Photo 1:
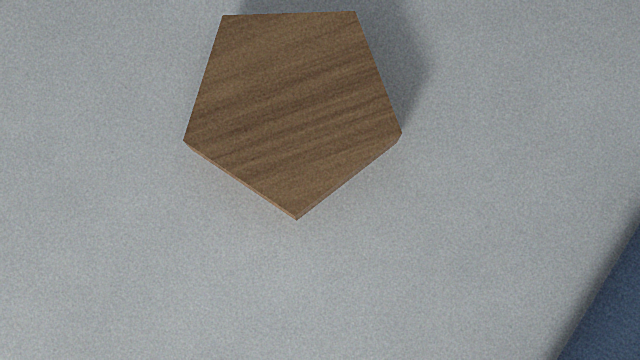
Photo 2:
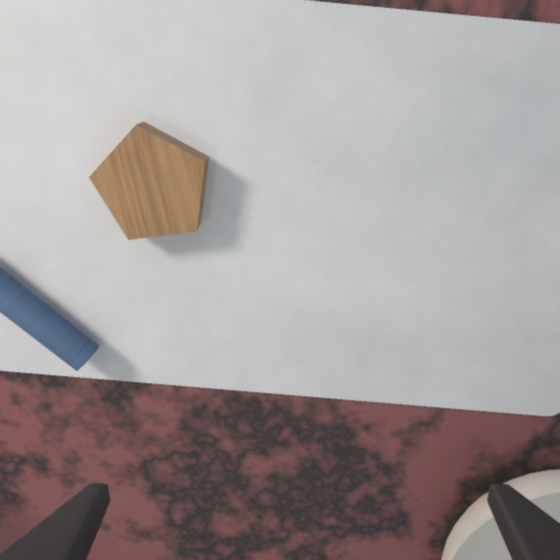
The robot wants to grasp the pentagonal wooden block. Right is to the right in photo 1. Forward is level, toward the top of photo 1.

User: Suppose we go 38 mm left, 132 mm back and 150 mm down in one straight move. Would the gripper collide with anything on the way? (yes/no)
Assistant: no
